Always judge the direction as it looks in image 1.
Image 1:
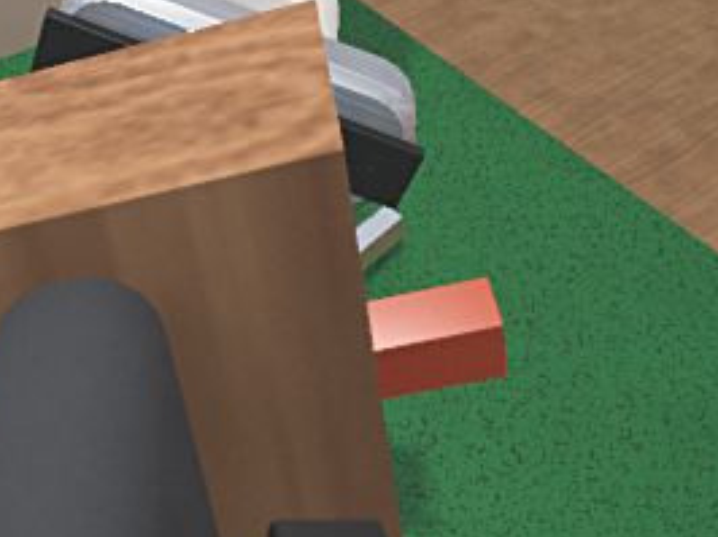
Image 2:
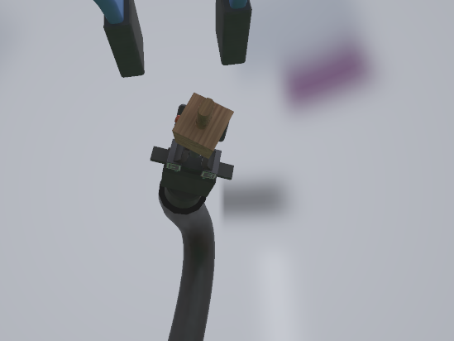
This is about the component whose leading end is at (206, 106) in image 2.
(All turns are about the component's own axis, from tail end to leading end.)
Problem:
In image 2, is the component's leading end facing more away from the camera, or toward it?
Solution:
toward
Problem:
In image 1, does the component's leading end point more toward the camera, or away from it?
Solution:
away
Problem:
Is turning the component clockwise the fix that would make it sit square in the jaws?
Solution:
yes
